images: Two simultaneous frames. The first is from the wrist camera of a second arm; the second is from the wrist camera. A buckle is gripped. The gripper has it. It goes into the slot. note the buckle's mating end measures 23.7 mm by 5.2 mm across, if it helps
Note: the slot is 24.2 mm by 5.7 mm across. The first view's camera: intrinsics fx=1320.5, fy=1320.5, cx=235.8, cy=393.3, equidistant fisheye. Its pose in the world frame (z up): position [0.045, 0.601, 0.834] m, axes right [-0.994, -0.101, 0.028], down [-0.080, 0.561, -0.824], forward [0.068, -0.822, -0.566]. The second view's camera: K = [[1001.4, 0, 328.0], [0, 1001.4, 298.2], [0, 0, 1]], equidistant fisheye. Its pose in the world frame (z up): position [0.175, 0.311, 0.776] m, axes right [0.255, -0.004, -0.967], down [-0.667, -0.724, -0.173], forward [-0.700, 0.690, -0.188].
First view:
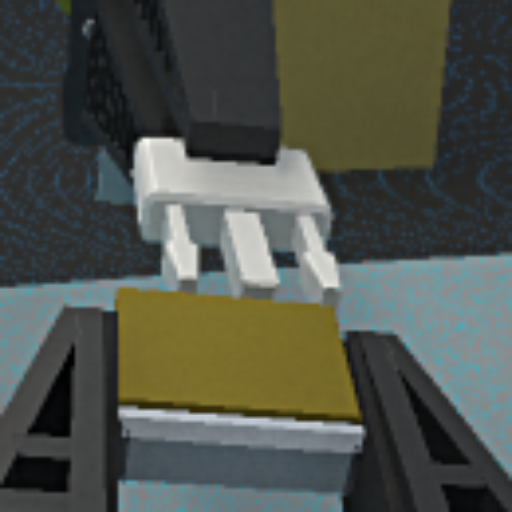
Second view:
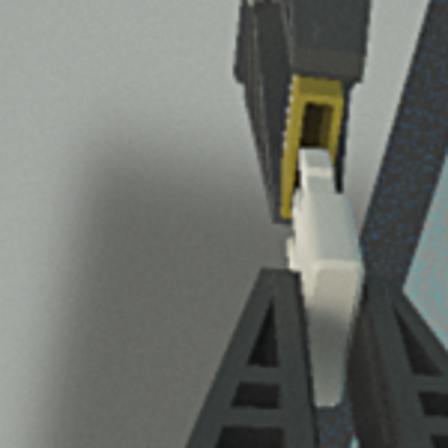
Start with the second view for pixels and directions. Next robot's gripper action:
Tilt the buckle's tail end 3° to the left, pivoting on its tip. Shift the buckle 1 mm to the right and 5 mm nearer to the camera. Then slide it straight in.
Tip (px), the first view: [258, 300]
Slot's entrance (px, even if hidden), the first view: [222, 325]
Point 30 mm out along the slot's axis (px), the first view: [208, 212]
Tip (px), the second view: [307, 200]
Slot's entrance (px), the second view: [311, 159]
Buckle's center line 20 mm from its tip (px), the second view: [315, 255]
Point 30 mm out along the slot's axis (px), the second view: [313, 244]
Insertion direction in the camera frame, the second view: [-0.02, -0.59, 0.81]
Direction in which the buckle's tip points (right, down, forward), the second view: [-0.08, -0.56, 0.82]
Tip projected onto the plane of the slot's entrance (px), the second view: [307, 182]
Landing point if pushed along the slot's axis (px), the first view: [263, 328]
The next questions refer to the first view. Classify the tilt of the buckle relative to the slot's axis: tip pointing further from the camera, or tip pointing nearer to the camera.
Nearer
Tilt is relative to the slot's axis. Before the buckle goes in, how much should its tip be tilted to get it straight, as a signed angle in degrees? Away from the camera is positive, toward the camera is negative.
+2°
